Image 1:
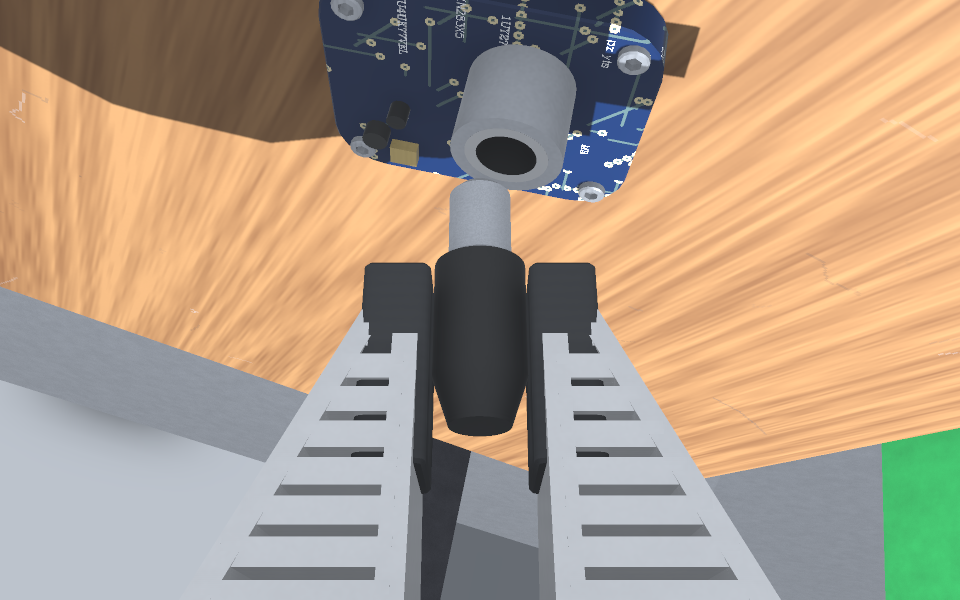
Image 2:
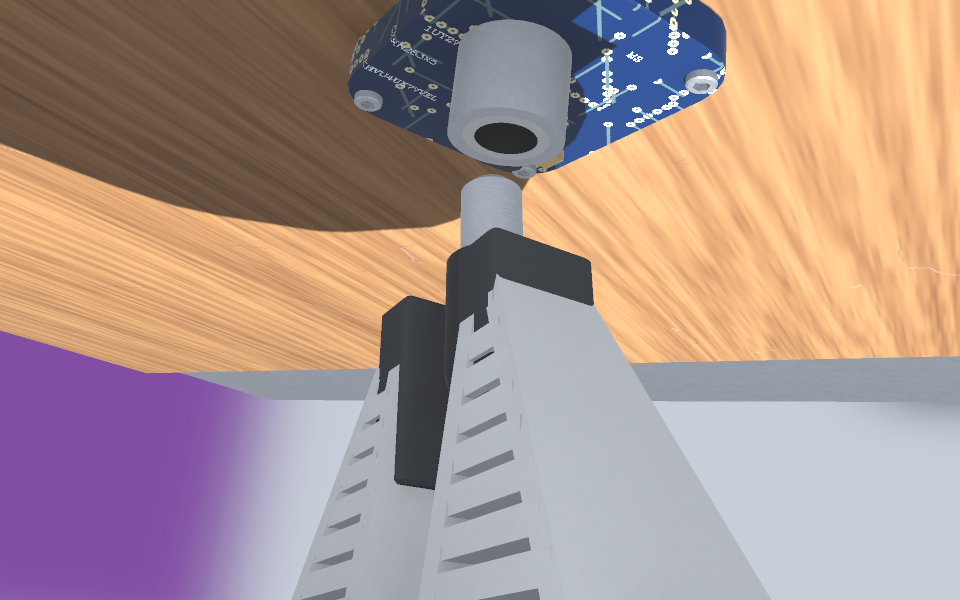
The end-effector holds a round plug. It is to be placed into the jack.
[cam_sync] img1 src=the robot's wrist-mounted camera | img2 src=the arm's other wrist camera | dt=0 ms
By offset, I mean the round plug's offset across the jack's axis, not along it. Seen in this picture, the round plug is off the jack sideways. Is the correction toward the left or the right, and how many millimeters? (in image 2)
Toward the right, 1.4 mm
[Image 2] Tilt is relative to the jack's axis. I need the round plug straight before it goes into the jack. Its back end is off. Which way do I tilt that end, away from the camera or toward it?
Away from the camera.
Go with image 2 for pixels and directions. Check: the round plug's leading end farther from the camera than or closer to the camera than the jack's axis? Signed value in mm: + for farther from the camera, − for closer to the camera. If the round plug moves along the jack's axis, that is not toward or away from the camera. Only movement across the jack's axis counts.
2.4
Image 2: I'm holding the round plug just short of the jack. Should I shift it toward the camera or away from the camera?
I should shift it toward the camera.
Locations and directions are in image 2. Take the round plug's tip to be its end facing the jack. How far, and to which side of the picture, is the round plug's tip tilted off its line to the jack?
6° to the left
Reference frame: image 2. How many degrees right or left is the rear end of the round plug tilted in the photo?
6° right.
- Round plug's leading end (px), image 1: (480, 190)
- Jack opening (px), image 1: (506, 156)
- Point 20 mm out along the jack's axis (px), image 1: (481, 263)
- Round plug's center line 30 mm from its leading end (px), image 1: (480, 368)
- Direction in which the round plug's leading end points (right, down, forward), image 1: [0.00, -0.89, 0.45]
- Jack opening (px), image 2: (505, 138)
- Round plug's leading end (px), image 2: (491, 186)
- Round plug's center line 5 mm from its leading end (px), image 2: (491, 213)
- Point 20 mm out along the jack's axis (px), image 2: (492, 259)
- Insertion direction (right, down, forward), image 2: [0.11, -0.95, 0.30]
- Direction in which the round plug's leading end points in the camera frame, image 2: [0.00, -0.89, 0.45]
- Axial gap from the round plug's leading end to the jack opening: 7.2 mm
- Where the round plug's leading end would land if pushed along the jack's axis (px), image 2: (495, 145)
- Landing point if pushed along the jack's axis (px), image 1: (488, 153)
